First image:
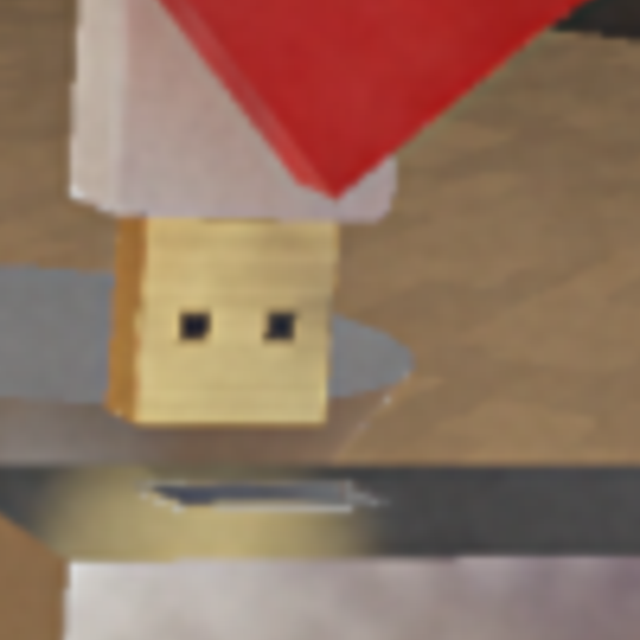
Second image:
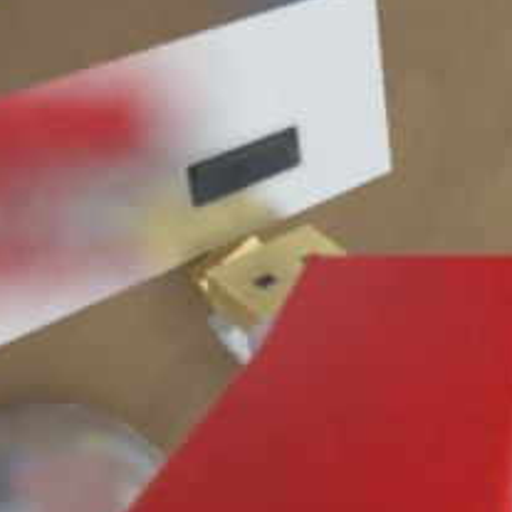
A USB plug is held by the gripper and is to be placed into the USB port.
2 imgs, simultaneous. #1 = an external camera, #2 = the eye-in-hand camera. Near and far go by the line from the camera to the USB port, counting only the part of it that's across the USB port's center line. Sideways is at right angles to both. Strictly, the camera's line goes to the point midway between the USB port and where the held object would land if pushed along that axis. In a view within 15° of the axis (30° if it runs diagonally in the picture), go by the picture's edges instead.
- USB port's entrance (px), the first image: [261, 494]
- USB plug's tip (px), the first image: [215, 418]
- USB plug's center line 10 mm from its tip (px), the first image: [227, 245]
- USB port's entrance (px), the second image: [246, 165]
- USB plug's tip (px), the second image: [260, 263]
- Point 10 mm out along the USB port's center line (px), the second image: [302, 202]
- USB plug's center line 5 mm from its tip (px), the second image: [287, 284]
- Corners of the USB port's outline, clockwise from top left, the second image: [185, 166], [296, 123], [302, 164], [193, 210]
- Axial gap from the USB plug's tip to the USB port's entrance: 2.0 mm
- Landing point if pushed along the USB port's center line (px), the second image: [249, 255]
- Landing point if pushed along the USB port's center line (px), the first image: [212, 453]
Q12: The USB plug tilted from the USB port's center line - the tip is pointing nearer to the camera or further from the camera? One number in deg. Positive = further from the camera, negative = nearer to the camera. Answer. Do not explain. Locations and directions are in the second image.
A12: -1
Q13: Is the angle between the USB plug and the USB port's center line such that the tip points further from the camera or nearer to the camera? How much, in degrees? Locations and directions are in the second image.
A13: 1° nearer
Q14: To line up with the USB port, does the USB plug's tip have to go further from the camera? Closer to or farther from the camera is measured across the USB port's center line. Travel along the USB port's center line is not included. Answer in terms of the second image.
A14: No
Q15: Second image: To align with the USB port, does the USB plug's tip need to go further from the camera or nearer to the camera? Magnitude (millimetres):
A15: 7.5 mm nearer
